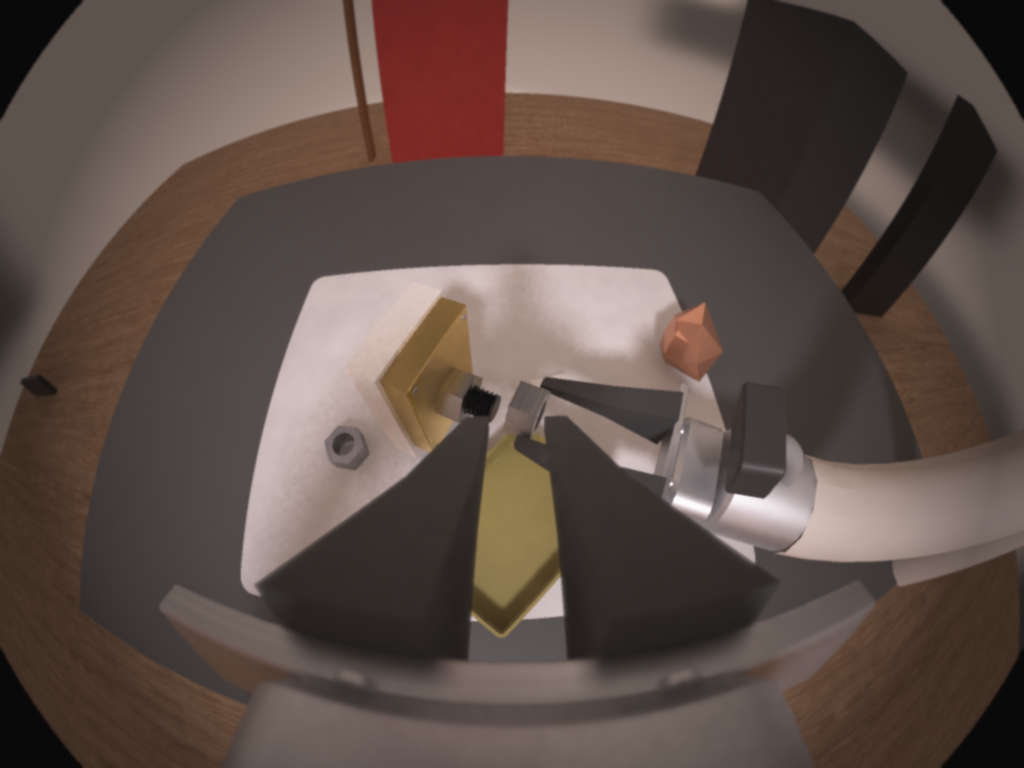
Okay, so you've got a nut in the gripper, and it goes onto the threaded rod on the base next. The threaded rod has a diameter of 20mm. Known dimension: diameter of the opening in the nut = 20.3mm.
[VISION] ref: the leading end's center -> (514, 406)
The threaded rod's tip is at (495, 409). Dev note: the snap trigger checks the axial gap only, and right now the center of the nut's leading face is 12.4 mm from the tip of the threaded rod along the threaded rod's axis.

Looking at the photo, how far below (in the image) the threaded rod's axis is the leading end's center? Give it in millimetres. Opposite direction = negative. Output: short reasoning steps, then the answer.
Leading end at (514, 406), threaded rod at (495, 409)
Gap along the axis ≈ 12.4 mm
Pushed straight on, it lands at (495, 399)
Its miss has a component of 9.8 px up in the image
Scale that way ≈ 1.58 px/mm
Offset = 9.8 / 1.58 = 6.2 mm
Answer: -6.2

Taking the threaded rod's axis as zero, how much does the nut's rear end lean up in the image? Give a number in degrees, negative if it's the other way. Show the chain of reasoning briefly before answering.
Leading end at (514, 406)
10 mm back along its center line: (529, 412)
If it were straight, that would be at (529, 412)
The difference has a component of 0.2 px up in the image
At about 1.65 px/mm, that's 0.2 / 1.65 = 0.1 mm
Its rear end leans asin(0.1 / 10) = 1° that way, so its leading end points down in the image
Answer: +1

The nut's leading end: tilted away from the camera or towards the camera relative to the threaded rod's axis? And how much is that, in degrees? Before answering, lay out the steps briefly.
If it were straight, the nut would be seen about 81° from end-on
It's seen about 80° from end-on
Its rear end leans 81 - 80 = 1° towards the camera, so its leading end points away from the camera
Answer: 1° away
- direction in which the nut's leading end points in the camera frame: [-0.92, -0.33, 0.21]
